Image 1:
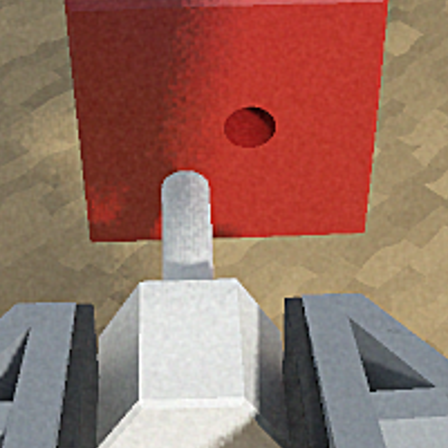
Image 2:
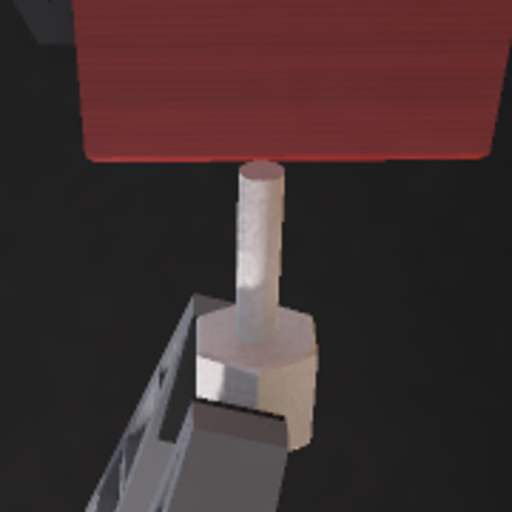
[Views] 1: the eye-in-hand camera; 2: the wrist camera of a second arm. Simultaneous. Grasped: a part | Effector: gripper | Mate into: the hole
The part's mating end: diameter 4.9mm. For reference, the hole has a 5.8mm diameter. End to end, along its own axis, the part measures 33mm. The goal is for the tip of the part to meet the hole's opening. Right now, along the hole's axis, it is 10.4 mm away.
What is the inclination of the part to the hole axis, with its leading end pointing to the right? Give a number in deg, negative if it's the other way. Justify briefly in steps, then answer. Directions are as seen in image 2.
Leading end at (261, 170)
20 mm back along its center line: (255, 336)
If it were straight, that would be at (255, 336)
The difference has a component of 0.0 px to the left
At about 8.39 px/mm, that's 0.0 / 8.39 = 0.0 mm
Its back end leans asin(0.0 / 20) = 0° that way
=> 0
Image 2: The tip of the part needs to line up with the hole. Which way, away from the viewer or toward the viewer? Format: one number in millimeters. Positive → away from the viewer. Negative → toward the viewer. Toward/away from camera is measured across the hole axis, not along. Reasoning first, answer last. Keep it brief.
Image 2: leading end at (261, 170), hole at (273, 97)
Image 1: leading end at (185, 188), hole at (249, 127)
Let g be the gap along the axis, d the offset away from image 2's camera, and s the offset to the right in image 2
s ≈ -0.8 mm
In image 2 it looks 7.0 mm out along the axis: 0.93 g - 0.36 d = 7.0
In image 1 it looks -7.3 mm across the axis (right is positive): -1.0 d - 0.04 s = -7.3
Solving: g = 10.4 mm, d = 7.3 mm
=> -7.3
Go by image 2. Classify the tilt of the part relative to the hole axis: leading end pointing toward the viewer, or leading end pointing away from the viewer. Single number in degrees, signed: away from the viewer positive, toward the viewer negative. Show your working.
Leading end at (261, 170)
20 mm back along its center line: (255, 336)
If it were straight, that would be at (255, 336)
The difference has a component of 0.0 px toward the viewer
At about 4.6 px/mm, that's 0.0 / 4.6 = 0.0 mm
Its back end leans asin(0.0 / 20) = 0° that way
=> 0
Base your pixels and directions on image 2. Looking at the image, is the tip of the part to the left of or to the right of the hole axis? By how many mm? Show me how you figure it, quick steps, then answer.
Leading end at (261, 170), hole at (273, 97)
Gap along the axis ≈ 10.4 mm
Pushed straight in, it lands at (265, 67)
Its miss has a component of 8.6 px to the left
Scale that way ≈ 10.36 px/mm
Offset = 8.6 / 10.36 = 0.8 mm
=> 0.8 mm left
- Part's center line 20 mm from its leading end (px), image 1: (189, 335)
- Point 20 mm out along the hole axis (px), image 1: (263, 254)
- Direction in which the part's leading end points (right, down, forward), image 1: [0.01, -0.62, 0.78]
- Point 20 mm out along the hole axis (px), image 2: (264, 289)
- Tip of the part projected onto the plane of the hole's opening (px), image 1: (183, 127)
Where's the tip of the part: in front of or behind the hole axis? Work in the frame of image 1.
In front
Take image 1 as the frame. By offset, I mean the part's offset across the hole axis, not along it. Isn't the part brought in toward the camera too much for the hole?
Yes
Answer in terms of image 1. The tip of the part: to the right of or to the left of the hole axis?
Left
